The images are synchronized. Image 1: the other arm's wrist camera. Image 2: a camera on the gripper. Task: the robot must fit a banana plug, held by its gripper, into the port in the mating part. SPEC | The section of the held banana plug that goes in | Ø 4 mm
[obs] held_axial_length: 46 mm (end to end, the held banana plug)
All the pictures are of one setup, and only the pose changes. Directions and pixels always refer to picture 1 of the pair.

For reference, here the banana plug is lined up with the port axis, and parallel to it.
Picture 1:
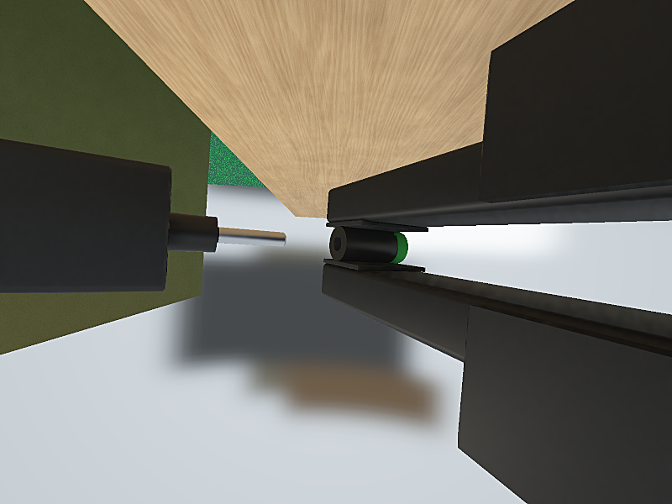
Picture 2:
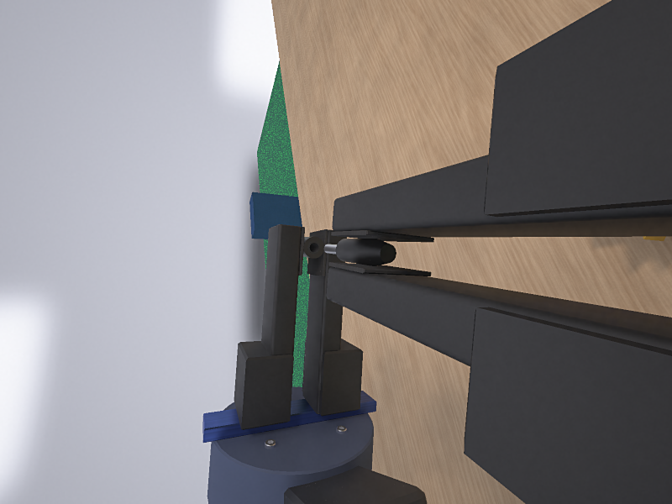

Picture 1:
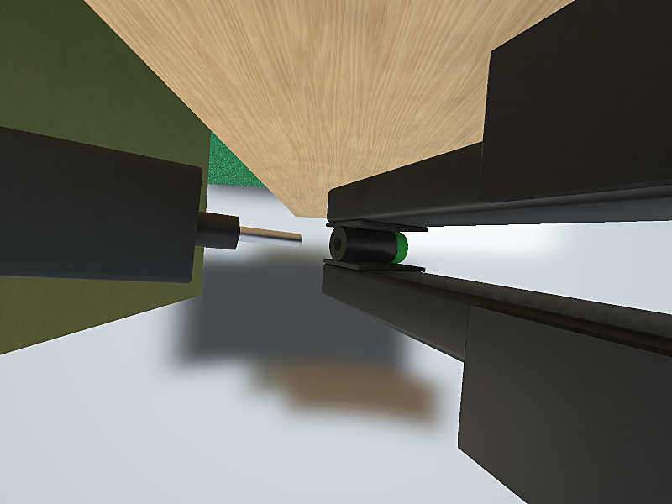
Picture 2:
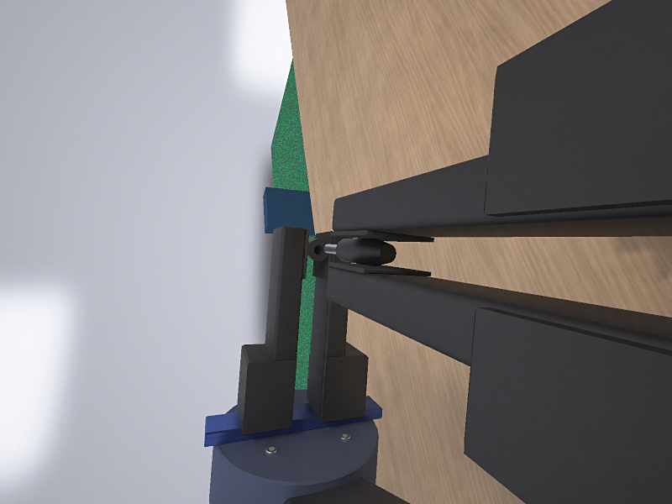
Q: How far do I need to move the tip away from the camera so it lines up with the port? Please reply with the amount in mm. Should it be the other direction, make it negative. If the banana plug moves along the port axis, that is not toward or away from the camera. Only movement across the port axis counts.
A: -1.3
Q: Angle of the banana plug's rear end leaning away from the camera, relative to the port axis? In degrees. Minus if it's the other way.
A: 1
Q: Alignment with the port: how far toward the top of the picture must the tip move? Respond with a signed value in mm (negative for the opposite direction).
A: 0.0
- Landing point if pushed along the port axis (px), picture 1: (335, 243)
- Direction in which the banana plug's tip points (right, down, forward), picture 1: [0.88, 0.09, 0.47]
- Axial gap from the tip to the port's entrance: 11.6 mm

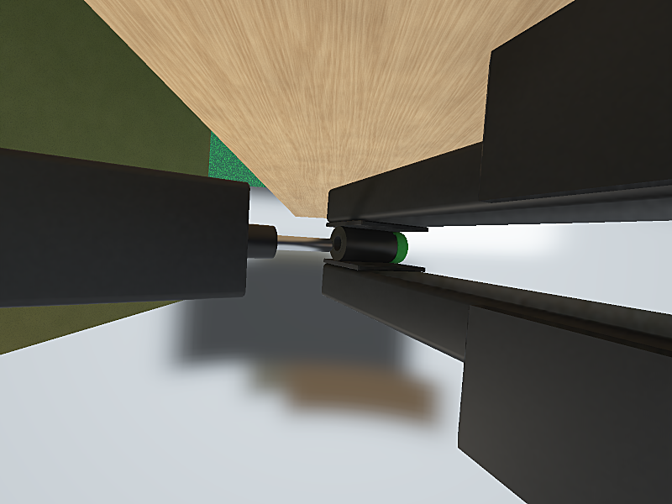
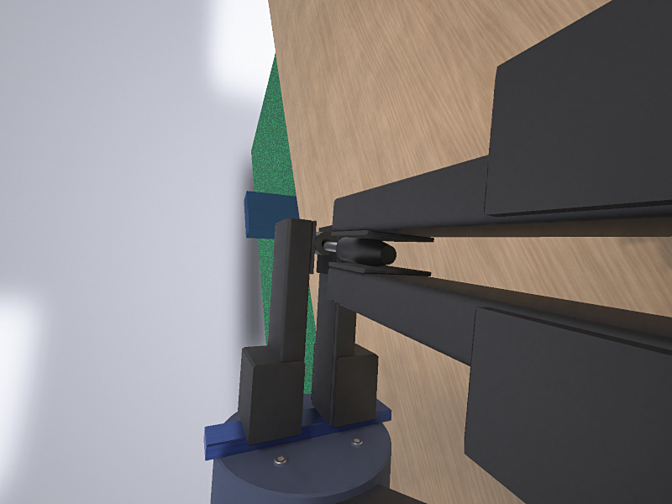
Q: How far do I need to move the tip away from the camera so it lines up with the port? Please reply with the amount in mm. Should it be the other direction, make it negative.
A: 1.1
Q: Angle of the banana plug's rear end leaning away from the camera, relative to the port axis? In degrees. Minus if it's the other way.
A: -2
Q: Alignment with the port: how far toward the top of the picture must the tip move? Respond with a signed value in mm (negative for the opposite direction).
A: 0.7
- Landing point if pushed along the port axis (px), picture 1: (339, 246)
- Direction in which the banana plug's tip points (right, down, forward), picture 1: [0.86, 0.03, 0.51]
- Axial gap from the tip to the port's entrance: 2.9 mm

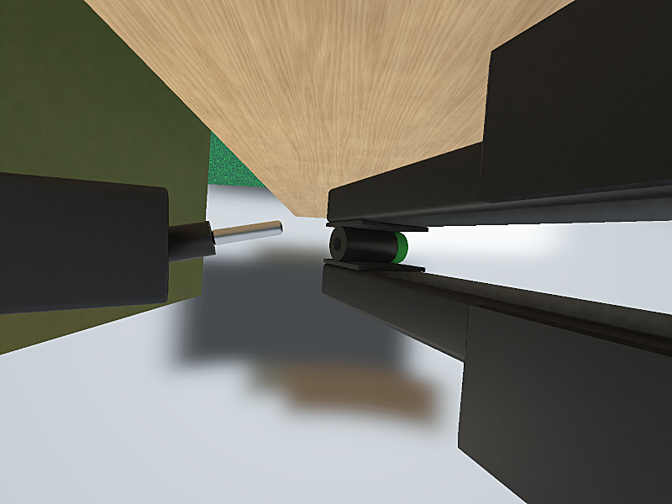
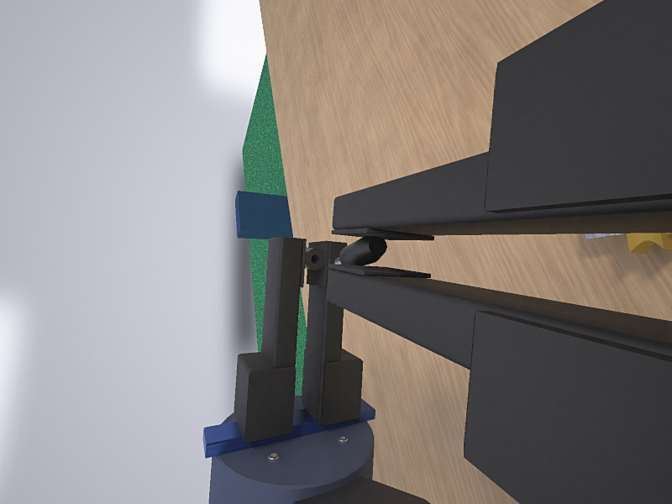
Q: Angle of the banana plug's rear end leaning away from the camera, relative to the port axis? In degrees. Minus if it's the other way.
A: 9
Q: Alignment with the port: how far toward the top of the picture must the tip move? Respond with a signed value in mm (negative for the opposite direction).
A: -3.4
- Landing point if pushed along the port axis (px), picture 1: (338, 232)
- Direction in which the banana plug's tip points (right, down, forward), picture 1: [0.93, -0.18, 0.31]
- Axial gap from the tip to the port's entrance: 17.9 mm

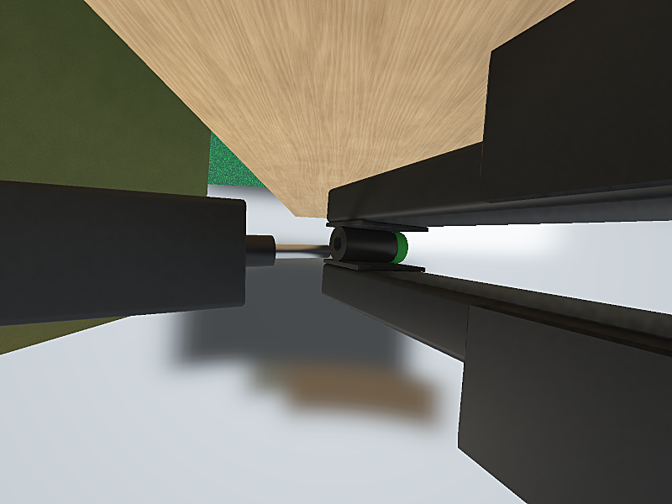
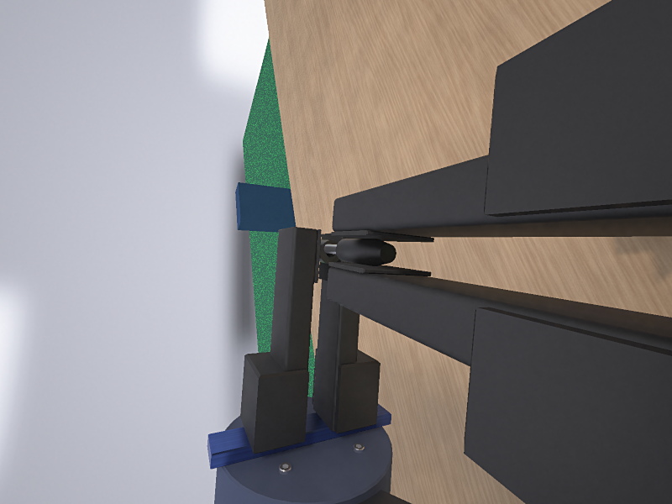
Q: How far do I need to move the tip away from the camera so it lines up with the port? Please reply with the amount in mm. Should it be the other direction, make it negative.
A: -1.6
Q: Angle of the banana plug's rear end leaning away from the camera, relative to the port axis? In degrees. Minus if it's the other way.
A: 1
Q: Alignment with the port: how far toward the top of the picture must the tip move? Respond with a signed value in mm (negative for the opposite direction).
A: 2.6
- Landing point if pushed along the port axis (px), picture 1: (334, 251)
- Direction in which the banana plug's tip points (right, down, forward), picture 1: [0.89, 0.00, 0.46]
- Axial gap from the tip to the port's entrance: 1.8 mm

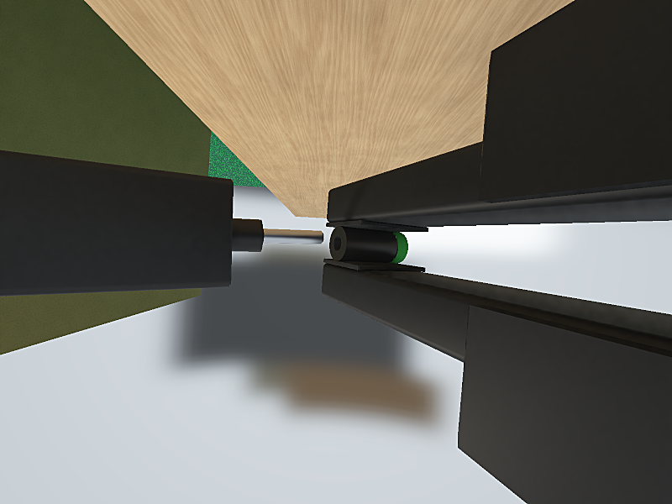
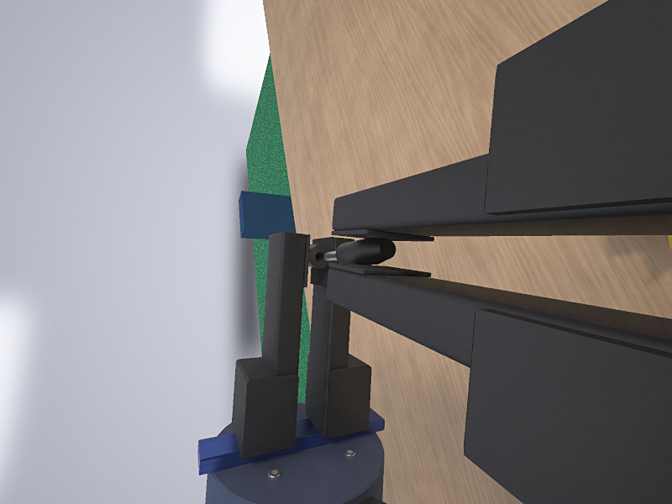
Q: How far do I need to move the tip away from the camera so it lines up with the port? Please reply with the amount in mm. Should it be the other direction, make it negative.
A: -0.4
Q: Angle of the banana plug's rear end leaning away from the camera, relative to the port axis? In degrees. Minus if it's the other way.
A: 6
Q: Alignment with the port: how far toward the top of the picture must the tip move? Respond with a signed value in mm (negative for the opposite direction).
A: -1.5
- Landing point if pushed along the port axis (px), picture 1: (337, 238)
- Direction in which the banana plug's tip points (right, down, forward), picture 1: [0.92, 0.01, 0.39]
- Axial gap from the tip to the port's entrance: 5.1 mm
